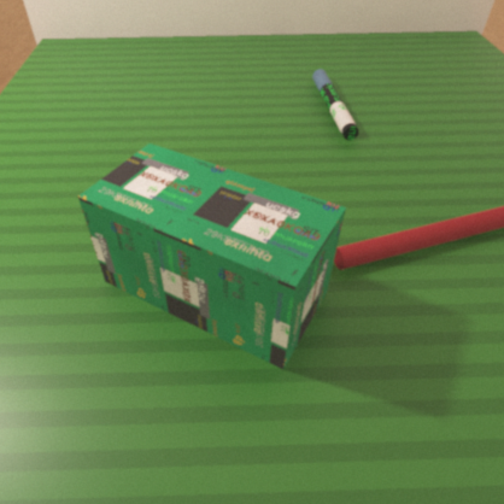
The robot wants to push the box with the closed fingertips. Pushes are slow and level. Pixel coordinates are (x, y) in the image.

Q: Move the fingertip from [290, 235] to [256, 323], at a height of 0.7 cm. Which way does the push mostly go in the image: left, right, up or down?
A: down

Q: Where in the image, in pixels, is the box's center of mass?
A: [211, 248]

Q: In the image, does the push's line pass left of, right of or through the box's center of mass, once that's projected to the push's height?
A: Right of it

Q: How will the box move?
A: It slides, and turns clockwise by about 45° (seen from above).
